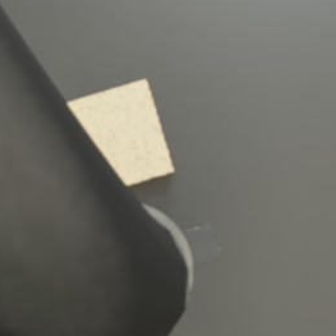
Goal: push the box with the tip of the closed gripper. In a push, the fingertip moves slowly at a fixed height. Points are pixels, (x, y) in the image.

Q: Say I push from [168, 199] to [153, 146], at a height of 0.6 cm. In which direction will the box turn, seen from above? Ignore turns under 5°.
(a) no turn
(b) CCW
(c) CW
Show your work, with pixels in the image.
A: In the image, it goes mostly up.
The center of mass is at [116, 139].
The push's line passes right of the center of mass.
Pushing up, right of the center of mass, turns it counterclockwise.
Answer: b
